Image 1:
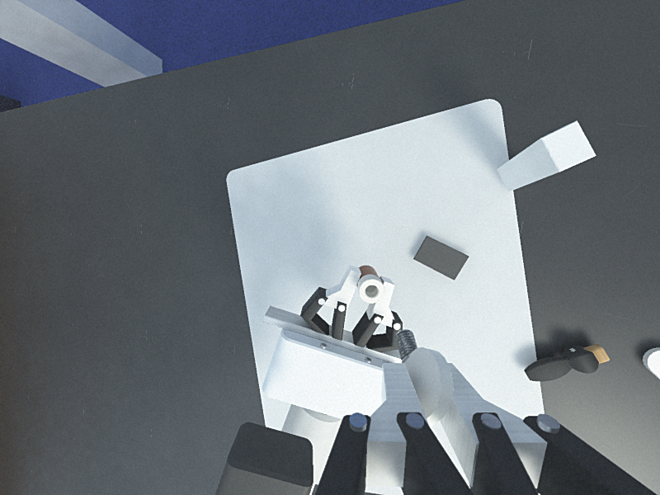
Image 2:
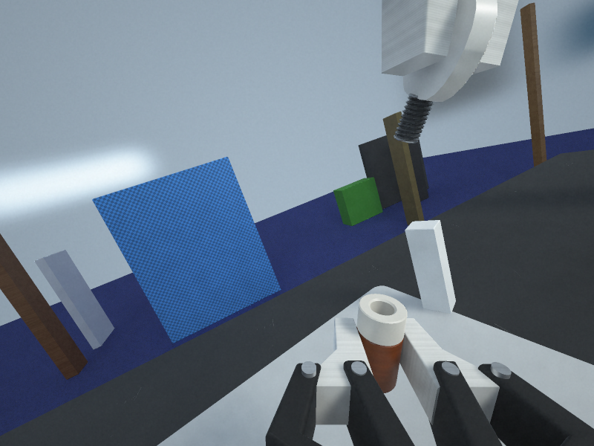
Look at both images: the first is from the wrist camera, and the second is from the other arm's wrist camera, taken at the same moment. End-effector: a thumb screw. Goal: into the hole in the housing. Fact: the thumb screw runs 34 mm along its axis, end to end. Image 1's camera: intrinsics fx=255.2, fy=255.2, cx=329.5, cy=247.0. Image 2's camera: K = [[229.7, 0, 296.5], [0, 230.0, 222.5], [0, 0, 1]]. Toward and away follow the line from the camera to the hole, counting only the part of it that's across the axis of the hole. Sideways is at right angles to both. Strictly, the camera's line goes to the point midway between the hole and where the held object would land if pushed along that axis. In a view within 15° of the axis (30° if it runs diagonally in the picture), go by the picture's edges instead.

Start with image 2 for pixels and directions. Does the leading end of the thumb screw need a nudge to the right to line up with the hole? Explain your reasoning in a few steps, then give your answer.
Leading end at (405, 139), hole at (382, 306)
Gap along the axis ≈ 59.8 mm
Pushed straight in, it lands at (385, 297)
Its miss has a component of 2.1 px to the right
Scale that way ≈ 2.79 px/mm
Offset = 2.1 / 2.79 = 0.8 mm
=> no
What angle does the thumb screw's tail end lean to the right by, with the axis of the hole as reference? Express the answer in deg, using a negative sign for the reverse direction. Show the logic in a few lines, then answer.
Leading end at (405, 139)
30 mm back along its center line: (452, 18)
If it were straight, that would be at (419, 29)
The difference has a component of 31.2 px to the right
At about 4.32 px/mm, that's 31.2 / 4.32 = 7.2 mm
Its tail end leans asin(7.2 / 30) = 14° that way, so its leading end points to the left
=> 14
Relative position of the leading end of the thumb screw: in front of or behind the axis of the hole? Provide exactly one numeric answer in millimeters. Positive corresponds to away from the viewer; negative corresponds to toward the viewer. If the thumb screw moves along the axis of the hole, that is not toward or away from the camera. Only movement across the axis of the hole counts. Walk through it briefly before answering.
Image 2: leading end at (405, 139), hole at (382, 306)
Image 1: leading end at (404, 334), hole at (371, 291)
Let g be the gap along the axis, d the offset away from image 2's camera, and s the offset to the right in image 2
s ≈ 0.8 mm
In image 2 it looks 53.1 mm out along the axis: 0.82 g + 0.57 d = 53.1
In image 1 it looks 6.3 mm across the axis (right is positive): 0.9 d + 0.43 s = 6.3
Solving: g = 60.2 mm, d = 6.6 mm
=> 6.6
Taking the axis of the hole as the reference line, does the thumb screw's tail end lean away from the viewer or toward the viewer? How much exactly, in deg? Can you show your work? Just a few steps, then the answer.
If it were straight, the thumb screw would be seen about 93° from end-on
It's seen about 77° from end-on
Its tail end leans 93 - 77 = 16° toward the viewer, so its leading end points away from the viewer
=> 16 deg toward
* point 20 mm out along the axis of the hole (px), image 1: (376, 304)
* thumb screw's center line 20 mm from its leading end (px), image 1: (416, 379)
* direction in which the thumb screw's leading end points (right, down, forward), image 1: [0.01, -0.55, 0.83]
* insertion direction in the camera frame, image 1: [0.01, -0.22, 0.98]
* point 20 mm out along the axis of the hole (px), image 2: (388, 258)
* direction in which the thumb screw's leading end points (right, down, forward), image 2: [-0.11, 0.80, 0.59]
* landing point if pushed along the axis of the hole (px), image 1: (379, 285)
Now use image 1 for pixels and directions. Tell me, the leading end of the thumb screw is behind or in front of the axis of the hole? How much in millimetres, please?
1.9 mm in front
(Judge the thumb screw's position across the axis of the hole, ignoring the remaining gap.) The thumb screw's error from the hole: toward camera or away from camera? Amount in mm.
Toward camera, 1.9 mm.
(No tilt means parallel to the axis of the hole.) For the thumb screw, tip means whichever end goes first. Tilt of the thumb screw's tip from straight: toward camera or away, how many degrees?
Toward, 19°
